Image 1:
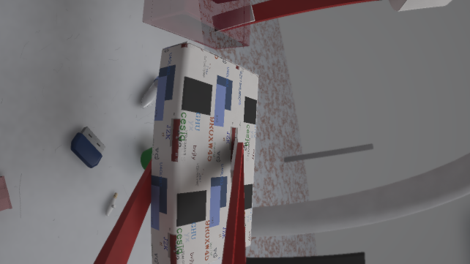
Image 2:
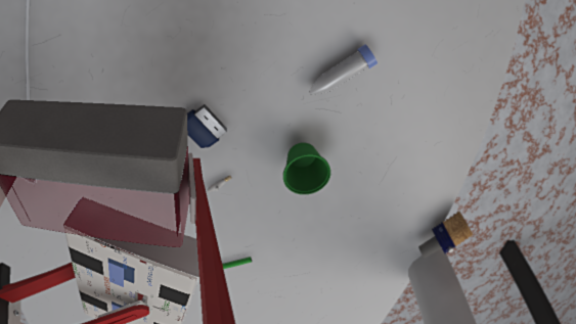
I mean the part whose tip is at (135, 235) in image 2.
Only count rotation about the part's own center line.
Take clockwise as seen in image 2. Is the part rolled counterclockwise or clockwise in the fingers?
clockwise
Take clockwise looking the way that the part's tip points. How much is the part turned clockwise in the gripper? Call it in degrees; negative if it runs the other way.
-30.5
